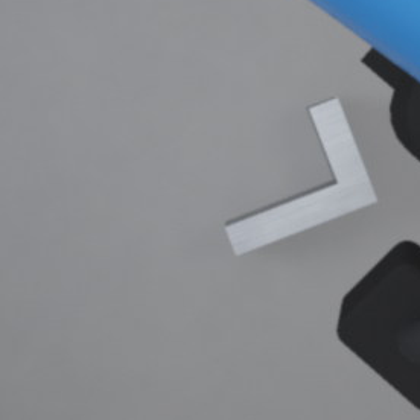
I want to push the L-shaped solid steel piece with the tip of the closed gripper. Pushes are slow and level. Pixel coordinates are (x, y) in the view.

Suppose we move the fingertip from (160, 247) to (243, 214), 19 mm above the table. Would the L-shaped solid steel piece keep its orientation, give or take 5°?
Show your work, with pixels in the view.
In the view, it goes mostly right.
The center of mass is at (312, 186).
The push's line passes through the center of mass.
Pushing right, through the center of mass, slides it with almost no turn.
Answer: Yes
